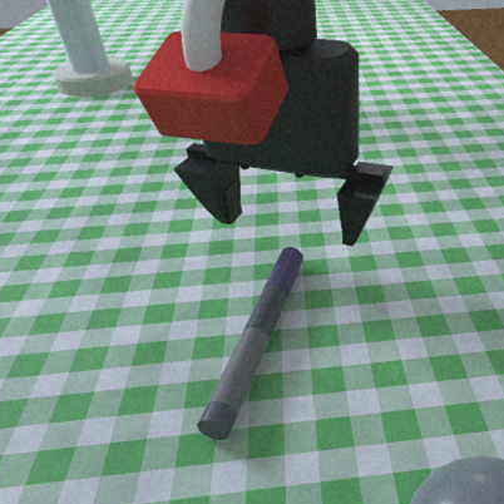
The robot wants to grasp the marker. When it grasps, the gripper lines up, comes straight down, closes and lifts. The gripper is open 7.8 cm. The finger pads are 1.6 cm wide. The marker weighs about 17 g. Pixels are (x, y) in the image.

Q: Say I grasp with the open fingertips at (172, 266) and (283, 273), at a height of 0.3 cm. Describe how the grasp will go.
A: A finger hits the marker on the way in.
